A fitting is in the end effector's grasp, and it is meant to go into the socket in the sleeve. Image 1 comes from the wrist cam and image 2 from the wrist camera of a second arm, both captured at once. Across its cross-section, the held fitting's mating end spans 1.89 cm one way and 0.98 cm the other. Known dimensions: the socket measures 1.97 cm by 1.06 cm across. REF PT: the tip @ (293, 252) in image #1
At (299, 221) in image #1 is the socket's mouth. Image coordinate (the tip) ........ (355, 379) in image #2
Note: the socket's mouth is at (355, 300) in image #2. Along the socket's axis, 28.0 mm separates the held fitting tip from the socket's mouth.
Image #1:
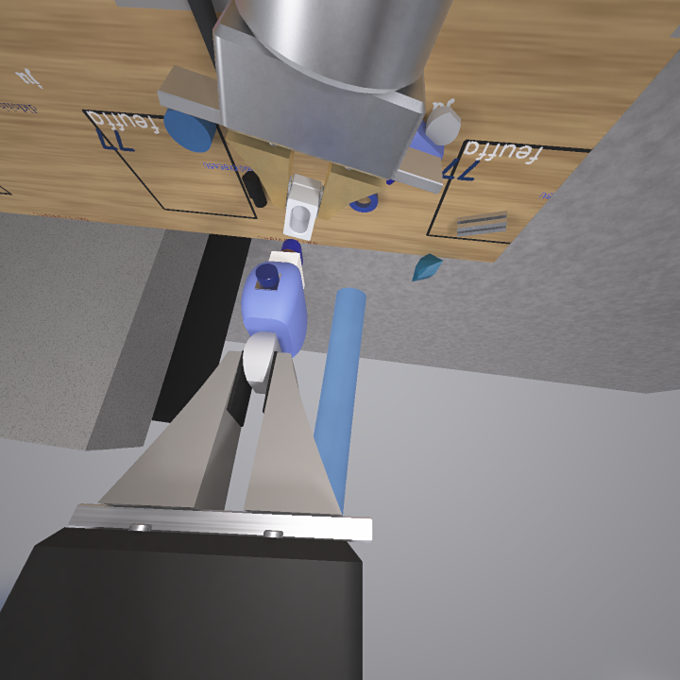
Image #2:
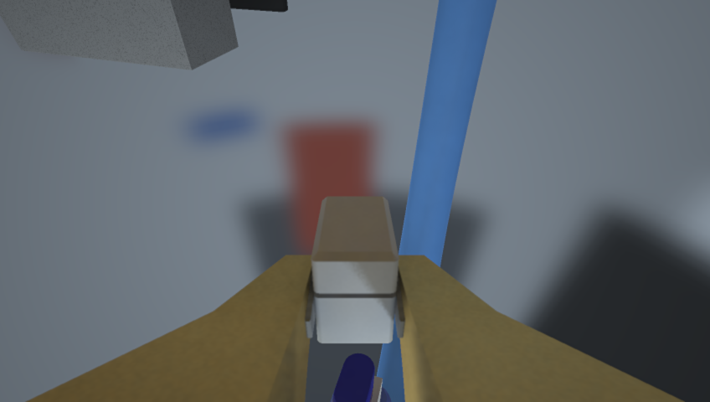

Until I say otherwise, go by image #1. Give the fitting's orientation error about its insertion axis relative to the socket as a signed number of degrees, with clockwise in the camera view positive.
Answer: -16°
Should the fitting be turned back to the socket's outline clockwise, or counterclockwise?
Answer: clockwise
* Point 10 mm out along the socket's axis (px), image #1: (297, 232)
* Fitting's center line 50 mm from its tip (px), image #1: (273, 330)
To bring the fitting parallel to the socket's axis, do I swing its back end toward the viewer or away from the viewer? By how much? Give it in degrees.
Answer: Away, 1°
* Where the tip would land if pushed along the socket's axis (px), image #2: (355, 308)
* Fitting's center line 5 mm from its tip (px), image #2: (354, 390)
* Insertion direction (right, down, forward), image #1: [0.07, -0.87, 0.48]
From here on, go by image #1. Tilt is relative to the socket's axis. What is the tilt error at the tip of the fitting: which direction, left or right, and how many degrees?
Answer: Right, 2°
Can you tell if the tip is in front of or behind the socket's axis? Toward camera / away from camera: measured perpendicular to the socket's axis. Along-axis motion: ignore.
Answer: In front
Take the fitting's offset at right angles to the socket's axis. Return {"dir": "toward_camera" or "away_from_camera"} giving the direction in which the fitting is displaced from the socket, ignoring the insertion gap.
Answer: {"dir": "toward_camera"}
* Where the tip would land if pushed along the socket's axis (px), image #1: (300, 217)
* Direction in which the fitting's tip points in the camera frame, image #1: [0.10, -0.86, 0.51]
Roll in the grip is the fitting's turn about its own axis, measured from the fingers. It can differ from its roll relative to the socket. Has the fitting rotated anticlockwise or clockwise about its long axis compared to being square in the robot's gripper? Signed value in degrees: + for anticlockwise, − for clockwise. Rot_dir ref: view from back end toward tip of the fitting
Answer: 0
